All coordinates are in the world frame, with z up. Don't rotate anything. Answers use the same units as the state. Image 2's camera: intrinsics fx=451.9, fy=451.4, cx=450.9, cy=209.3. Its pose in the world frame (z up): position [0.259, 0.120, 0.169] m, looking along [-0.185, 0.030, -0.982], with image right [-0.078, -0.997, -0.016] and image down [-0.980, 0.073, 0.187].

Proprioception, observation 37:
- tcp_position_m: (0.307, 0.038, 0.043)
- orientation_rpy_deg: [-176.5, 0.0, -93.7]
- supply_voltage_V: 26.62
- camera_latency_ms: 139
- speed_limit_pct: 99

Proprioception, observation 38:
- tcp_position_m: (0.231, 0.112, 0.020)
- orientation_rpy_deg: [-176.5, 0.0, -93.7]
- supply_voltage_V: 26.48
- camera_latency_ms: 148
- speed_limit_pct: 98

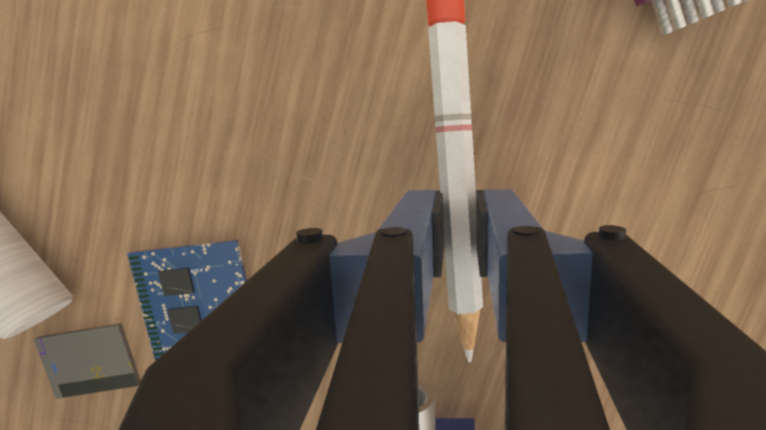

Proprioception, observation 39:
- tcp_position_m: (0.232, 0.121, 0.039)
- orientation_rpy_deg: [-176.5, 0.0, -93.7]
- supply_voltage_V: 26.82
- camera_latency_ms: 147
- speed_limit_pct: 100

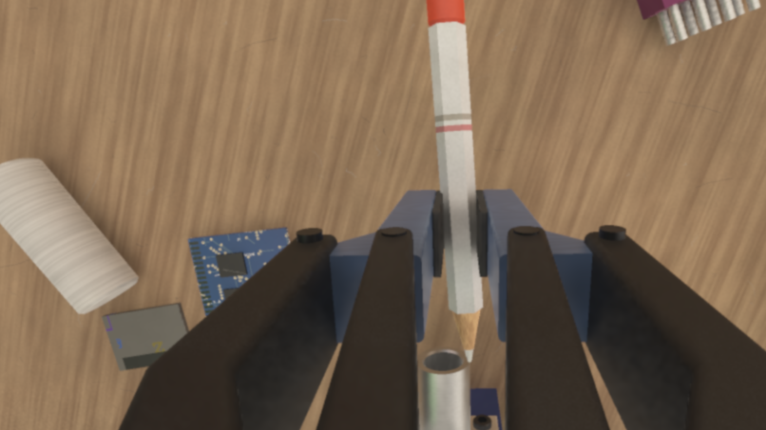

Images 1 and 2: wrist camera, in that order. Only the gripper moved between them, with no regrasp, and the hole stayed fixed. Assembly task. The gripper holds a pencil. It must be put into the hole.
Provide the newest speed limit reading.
100%
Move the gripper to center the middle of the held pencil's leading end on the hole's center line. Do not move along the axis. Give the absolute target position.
(0.233, 0.129, 0.036)
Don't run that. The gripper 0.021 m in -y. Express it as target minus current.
(0.000, -0.021, 0.000)
